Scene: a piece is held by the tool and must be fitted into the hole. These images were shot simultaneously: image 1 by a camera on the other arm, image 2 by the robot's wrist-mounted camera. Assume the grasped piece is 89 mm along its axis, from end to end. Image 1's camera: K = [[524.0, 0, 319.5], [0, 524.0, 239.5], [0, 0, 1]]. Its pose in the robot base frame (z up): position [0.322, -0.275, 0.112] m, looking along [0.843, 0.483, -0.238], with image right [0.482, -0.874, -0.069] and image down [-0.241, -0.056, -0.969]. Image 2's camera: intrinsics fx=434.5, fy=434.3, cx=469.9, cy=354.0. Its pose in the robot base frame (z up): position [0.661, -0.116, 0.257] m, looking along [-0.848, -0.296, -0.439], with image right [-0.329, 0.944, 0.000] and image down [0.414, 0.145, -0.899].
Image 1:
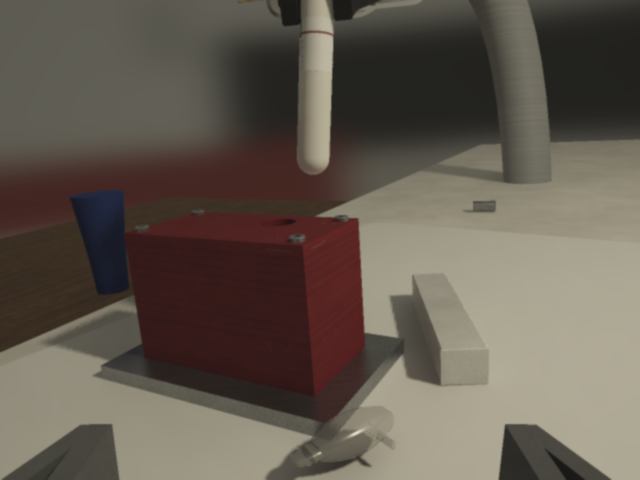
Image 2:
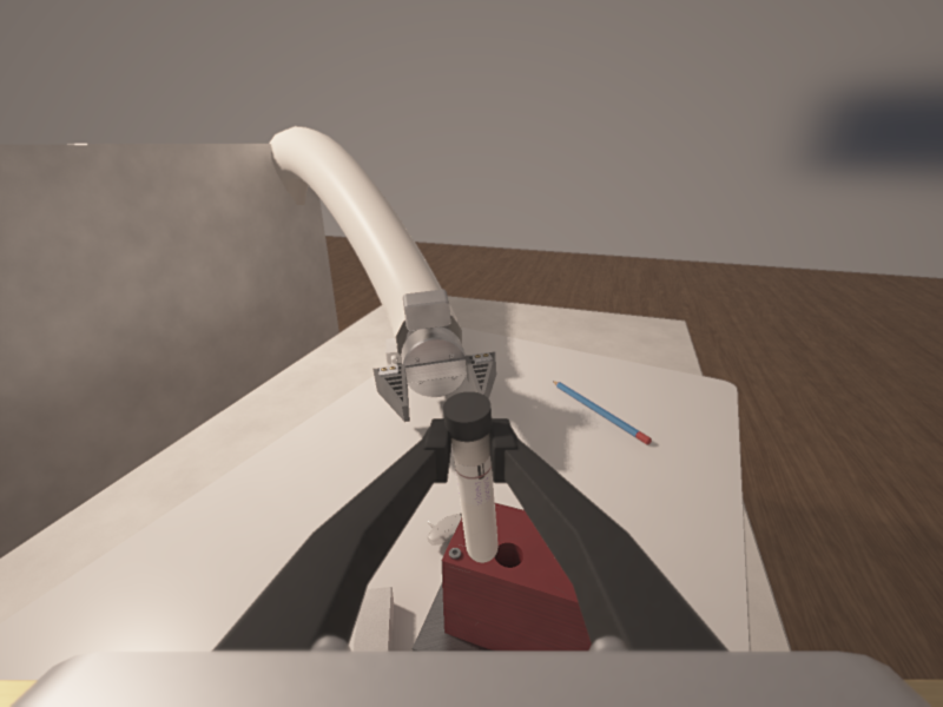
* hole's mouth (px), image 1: (278, 222)
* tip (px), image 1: (312, 174)
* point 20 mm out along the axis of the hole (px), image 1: (274, 176)
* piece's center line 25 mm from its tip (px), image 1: (314, 117)
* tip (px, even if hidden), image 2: (483, 554)
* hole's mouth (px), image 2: (508, 554)
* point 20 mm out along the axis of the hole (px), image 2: (510, 526)
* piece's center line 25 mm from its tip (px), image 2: (479, 520)
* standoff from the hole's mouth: 18.5 mm
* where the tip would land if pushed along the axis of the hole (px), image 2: (482, 580)
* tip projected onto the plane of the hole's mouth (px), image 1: (315, 214)

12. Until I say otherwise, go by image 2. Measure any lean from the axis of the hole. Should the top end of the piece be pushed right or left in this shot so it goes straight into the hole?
Right.

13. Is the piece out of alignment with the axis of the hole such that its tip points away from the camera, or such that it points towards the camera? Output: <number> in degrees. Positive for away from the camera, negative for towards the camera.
7

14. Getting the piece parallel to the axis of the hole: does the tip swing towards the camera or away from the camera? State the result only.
towards

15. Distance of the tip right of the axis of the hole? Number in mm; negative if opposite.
-12.4

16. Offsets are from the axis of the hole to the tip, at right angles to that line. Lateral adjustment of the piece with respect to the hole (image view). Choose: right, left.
Right

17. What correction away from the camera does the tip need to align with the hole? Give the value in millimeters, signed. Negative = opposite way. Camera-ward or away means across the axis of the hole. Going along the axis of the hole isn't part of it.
15.9

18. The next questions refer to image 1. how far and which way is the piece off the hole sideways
16.7 mm right

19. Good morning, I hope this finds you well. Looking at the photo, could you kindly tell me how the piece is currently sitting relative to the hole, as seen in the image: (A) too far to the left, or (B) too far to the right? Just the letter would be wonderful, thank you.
B

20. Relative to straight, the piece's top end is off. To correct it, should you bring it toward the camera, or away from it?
toward

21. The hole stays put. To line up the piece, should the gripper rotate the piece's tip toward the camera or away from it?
Rotate the tip 5° away from the camera.

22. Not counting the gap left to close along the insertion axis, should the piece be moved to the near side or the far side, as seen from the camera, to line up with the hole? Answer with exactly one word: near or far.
near

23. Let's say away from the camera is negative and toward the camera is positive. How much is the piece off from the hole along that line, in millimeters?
-11.3 mm
